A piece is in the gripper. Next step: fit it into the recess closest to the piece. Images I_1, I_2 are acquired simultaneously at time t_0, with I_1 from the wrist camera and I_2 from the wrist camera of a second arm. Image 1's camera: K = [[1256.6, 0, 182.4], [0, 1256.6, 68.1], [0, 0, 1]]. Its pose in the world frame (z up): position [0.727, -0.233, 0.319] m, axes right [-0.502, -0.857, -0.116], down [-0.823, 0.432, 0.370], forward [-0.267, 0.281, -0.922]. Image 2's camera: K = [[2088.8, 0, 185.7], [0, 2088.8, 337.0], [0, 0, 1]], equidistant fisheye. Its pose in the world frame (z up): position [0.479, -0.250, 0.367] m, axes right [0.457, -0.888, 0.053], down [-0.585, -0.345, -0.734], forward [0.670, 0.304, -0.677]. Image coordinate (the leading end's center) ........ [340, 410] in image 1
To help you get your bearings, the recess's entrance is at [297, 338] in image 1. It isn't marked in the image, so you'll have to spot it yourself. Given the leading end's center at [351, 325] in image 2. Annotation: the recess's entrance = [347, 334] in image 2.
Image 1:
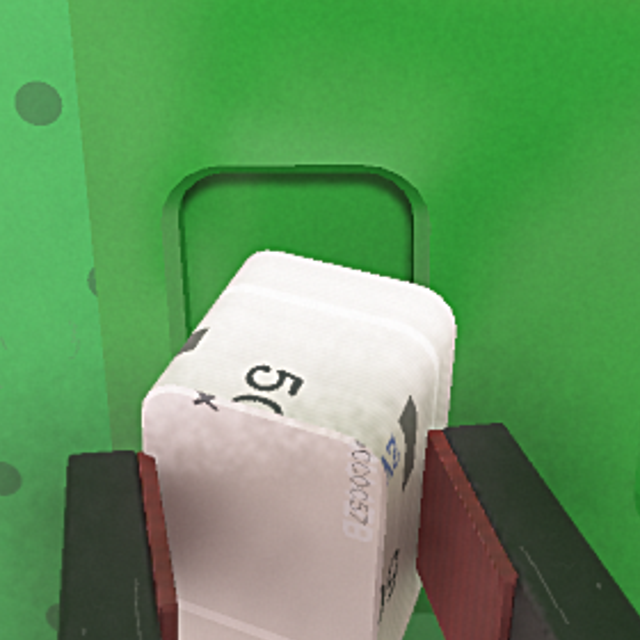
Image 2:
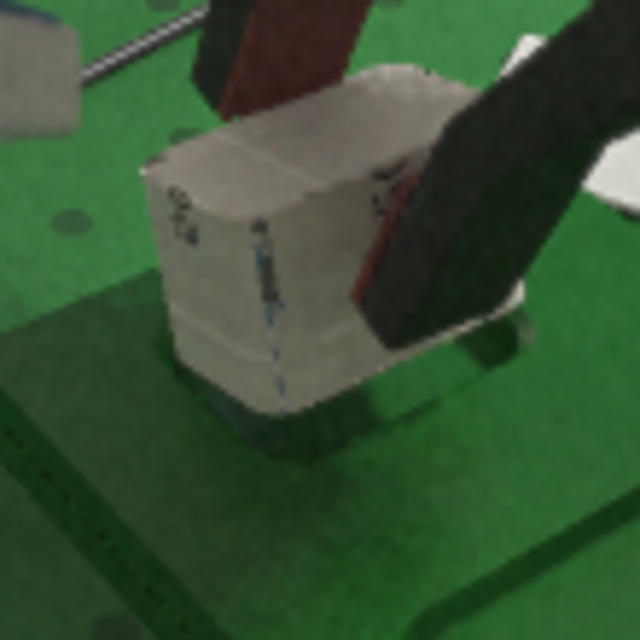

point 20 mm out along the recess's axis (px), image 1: [291, 452]
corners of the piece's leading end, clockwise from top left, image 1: [245, 245], [455, 295], [430, 568], [244, 507]
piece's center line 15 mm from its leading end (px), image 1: [292, 503]
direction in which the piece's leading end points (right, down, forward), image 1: [0.42, -0.39, 0.82]
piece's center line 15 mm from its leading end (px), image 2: [334, 210]
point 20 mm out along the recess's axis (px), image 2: [366, 206]
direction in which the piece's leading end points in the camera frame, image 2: [0.17, 0.86, 0.48]
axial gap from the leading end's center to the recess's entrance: 7.4 mm
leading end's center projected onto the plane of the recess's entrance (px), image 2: [345, 370]
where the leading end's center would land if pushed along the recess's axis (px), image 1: [340, 370]

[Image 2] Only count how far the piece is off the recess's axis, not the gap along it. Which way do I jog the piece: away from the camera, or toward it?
away

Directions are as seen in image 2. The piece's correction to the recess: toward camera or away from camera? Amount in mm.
Away from camera, 6.4 mm.

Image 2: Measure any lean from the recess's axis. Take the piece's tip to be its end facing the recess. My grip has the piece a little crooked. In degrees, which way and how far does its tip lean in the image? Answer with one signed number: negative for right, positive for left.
-15°

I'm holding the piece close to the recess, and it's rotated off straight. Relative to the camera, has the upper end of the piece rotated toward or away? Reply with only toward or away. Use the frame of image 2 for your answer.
away

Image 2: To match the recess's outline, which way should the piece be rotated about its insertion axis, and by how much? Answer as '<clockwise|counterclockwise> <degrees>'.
counterclockwise 4

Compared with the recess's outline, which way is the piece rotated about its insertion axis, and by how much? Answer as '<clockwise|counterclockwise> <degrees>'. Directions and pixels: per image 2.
clockwise 4

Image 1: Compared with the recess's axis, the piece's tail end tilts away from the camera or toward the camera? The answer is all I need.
away

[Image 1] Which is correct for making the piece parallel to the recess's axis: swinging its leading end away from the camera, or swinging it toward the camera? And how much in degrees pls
3° away
